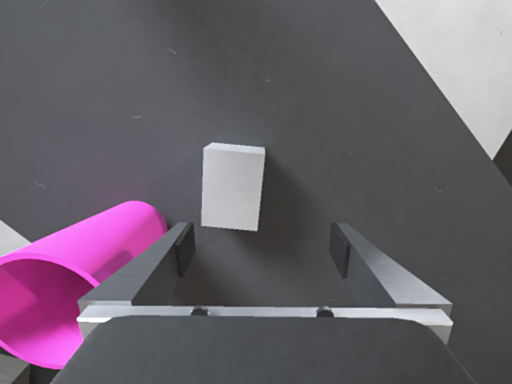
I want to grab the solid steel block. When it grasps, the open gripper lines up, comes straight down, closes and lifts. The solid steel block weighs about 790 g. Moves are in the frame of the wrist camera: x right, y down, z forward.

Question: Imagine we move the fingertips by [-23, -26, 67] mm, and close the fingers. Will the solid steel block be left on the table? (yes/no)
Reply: no

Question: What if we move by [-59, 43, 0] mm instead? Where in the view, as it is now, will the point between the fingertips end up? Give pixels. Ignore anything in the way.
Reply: [153, 315]

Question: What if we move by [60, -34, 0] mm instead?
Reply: [372, 174]

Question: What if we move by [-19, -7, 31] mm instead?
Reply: [232, 217]

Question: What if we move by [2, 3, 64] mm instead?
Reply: [262, 226]

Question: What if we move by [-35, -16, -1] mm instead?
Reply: [196, 207]

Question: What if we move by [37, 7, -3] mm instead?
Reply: [332, 251]

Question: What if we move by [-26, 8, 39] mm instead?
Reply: [223, 237]
